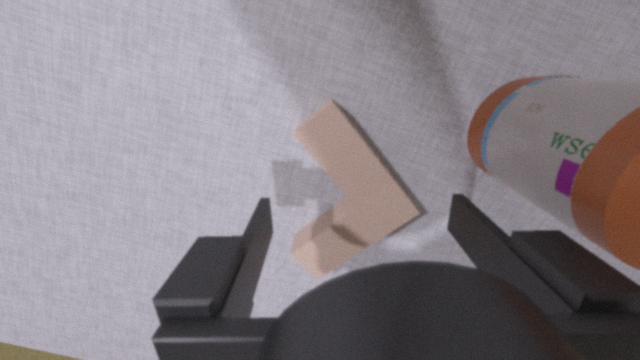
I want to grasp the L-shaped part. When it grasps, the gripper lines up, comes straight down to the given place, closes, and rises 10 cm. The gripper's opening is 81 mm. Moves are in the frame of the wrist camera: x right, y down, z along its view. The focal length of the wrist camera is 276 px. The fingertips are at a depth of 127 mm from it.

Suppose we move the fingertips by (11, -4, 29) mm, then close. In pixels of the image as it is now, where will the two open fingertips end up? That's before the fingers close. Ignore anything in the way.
(300, 200) and (443, 197)

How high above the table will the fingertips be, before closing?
12 mm

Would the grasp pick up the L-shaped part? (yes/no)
yes
